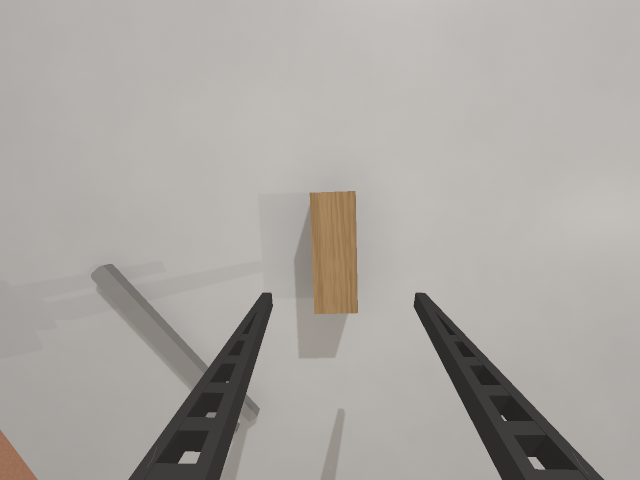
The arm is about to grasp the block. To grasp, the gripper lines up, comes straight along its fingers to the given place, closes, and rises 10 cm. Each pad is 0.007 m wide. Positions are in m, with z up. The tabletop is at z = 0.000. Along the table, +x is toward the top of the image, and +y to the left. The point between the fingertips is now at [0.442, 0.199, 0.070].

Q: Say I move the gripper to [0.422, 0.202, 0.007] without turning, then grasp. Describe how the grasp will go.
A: It's held firmly, and lifts cleanly.

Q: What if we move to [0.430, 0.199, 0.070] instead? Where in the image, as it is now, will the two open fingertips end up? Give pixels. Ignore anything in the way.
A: [272, 325] and [413, 326]

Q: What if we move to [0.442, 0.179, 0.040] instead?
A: [318, 281] and [432, 281]

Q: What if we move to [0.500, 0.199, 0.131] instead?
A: [200, 118] and [538, 113]

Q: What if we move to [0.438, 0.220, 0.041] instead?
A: [246, 288] and [359, 288]

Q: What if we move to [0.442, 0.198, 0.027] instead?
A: [288, 274] and [392, 274]

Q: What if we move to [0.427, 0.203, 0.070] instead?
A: [263, 330] and [403, 331]

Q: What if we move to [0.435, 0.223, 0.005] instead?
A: [257, 277] and [347, 277]
